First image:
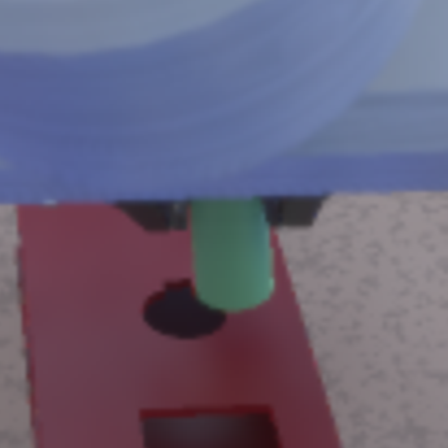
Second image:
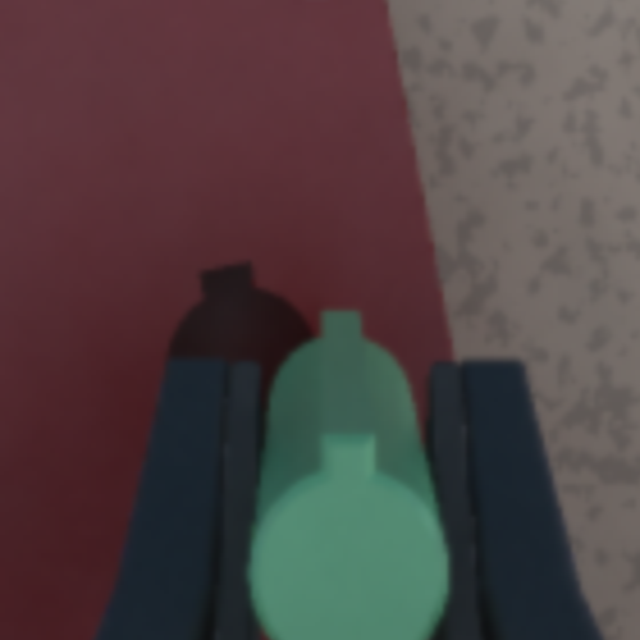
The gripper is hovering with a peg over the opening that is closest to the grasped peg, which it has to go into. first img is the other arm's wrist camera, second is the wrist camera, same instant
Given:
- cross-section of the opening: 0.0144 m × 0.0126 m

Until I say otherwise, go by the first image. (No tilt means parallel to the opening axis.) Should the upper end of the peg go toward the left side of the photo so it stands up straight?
No
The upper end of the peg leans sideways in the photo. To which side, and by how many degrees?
Left, 7°
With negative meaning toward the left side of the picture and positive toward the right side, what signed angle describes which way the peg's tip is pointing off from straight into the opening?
+7°
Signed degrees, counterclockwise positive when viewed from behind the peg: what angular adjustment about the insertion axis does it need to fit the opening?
+11
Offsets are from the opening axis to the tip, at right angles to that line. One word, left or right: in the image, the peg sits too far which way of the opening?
right
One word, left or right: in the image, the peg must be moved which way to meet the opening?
left
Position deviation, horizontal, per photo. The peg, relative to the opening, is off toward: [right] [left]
Right
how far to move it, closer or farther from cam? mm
farther, 2.0 mm
